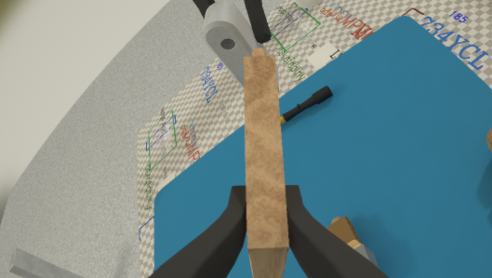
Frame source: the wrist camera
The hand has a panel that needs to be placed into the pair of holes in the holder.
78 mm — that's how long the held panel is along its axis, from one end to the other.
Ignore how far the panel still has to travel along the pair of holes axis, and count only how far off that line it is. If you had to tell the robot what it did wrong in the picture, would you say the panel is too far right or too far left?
I'd say it's too far right.
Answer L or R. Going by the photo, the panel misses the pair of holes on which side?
R
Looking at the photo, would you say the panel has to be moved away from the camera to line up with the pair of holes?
Yes
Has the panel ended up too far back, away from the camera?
No
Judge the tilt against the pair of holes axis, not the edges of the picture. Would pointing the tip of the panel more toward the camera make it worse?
Yes
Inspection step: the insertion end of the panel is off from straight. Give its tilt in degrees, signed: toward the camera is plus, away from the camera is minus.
4°
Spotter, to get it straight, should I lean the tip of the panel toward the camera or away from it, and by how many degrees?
Away from the camera, 4°
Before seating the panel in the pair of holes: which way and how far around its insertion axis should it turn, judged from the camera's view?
counterclockwise 26°
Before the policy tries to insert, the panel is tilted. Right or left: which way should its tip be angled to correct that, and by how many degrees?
Right, 2 degrees
